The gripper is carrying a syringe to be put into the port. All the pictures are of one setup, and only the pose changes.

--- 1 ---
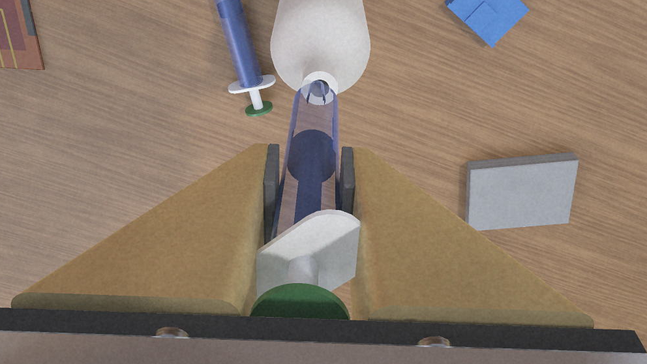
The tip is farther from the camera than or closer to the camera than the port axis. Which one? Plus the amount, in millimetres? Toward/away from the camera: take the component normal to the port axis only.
3.6 mm closer

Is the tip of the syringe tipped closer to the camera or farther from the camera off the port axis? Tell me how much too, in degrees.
3.7° farther

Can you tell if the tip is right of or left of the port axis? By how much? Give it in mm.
0.9 mm left

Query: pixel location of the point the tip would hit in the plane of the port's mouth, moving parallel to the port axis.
(317, 78)

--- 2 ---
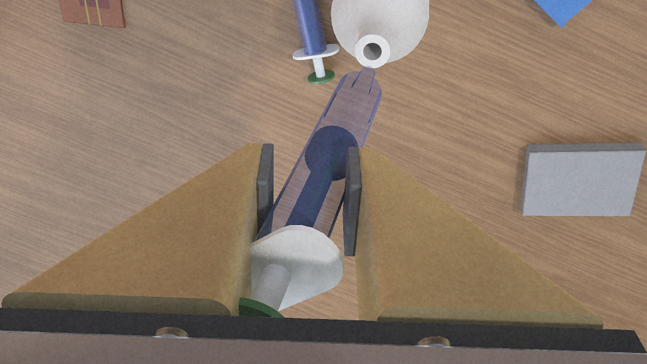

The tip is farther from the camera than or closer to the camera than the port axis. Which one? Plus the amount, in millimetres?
2.1 mm closer

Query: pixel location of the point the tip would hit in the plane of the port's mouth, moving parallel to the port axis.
(373, 45)

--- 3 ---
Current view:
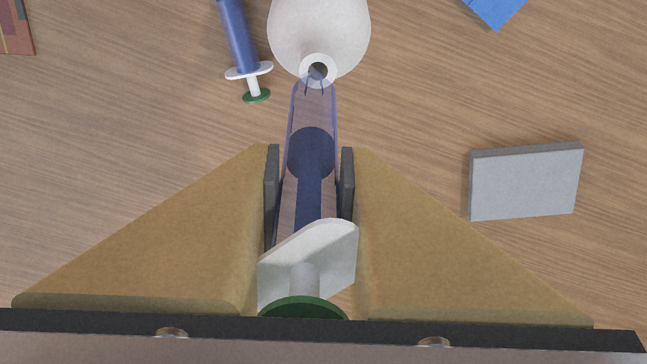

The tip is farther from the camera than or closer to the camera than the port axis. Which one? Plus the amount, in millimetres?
1.1 mm farther

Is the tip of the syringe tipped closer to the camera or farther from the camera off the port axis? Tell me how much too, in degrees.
1.7° farther

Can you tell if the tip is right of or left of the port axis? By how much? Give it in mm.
1.0 mm left

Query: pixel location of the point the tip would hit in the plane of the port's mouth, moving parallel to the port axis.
(314, 74)

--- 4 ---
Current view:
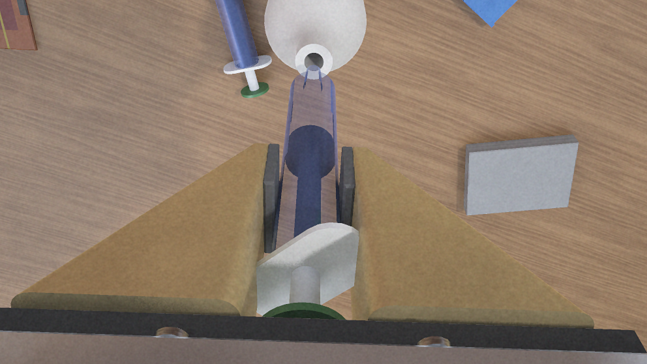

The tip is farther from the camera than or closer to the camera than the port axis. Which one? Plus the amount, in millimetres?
0.0 mm

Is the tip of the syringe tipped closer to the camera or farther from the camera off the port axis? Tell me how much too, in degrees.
0.0°

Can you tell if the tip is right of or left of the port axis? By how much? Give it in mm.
0.0 mm

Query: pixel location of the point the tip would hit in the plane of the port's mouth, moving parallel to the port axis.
(313, 62)

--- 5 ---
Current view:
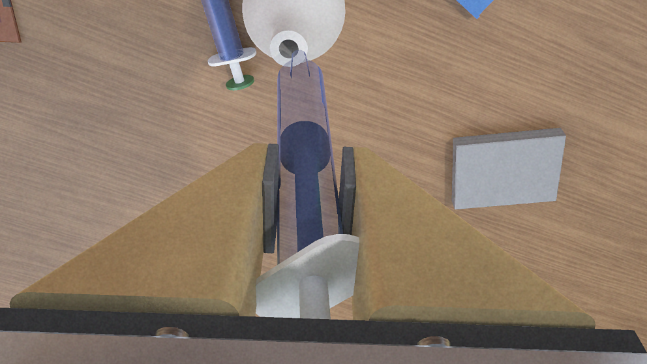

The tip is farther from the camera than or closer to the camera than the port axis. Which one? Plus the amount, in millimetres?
1.5 mm closer

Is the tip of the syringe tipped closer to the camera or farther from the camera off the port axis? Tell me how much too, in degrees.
4.2° closer

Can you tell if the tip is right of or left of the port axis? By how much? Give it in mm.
3.4 mm right

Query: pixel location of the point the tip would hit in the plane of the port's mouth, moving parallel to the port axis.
(299, 45)

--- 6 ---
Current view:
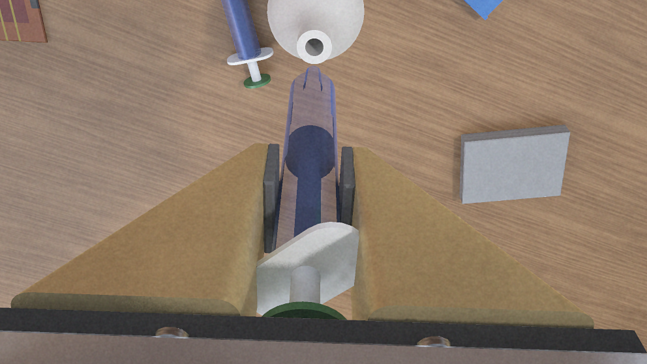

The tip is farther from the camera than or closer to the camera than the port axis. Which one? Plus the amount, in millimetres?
0.0 mm

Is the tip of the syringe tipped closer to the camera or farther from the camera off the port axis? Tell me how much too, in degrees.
0.0°

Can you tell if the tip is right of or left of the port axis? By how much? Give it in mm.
0.0 mm

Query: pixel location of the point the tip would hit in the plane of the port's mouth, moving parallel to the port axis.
(314, 47)

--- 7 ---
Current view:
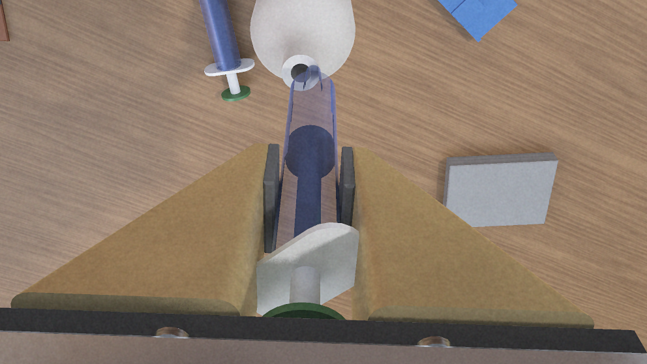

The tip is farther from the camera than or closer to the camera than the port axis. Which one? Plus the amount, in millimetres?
0.6 mm closer

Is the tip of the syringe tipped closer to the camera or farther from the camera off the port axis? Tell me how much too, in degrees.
0.1° farther

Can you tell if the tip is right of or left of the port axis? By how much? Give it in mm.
3.9 mm right

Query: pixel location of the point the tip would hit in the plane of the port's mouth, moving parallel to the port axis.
(313, 71)

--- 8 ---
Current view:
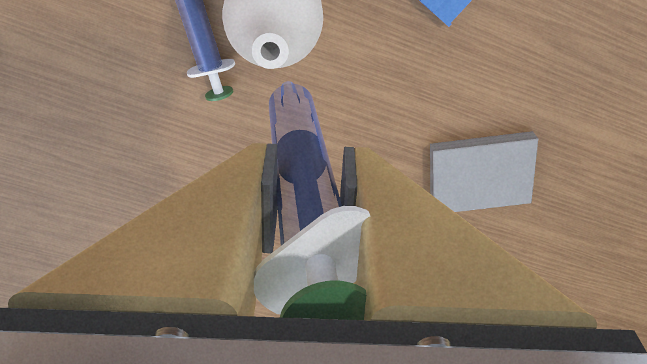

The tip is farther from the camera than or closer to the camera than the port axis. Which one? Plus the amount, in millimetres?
6.9 mm farther

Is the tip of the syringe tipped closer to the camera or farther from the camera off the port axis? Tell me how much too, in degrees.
3.1° farther

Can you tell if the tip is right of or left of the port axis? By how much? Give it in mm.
6.2 mm right

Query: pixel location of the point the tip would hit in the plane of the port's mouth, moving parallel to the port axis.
(288, 72)
